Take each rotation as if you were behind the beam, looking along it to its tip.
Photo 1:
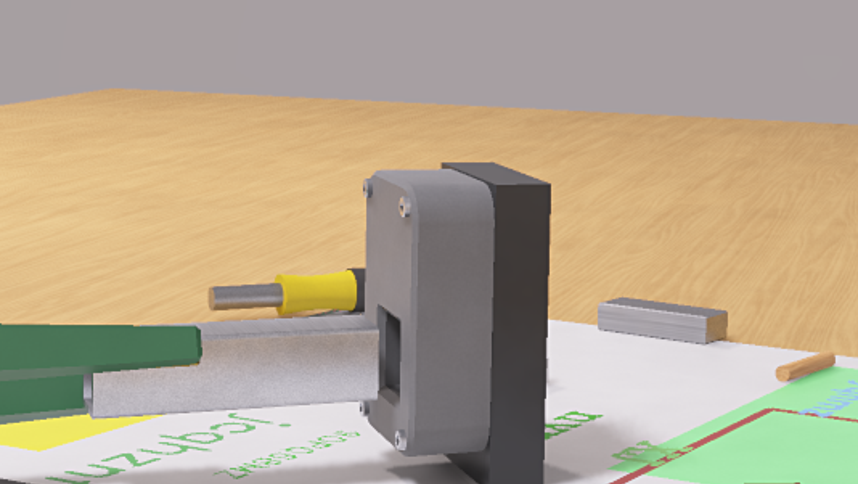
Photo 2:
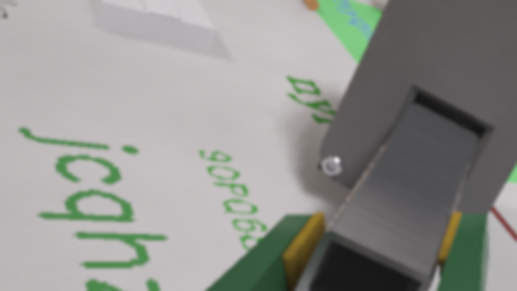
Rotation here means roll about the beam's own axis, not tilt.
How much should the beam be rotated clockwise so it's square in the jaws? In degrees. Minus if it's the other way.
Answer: -29

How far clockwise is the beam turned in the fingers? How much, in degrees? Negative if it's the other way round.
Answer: 29
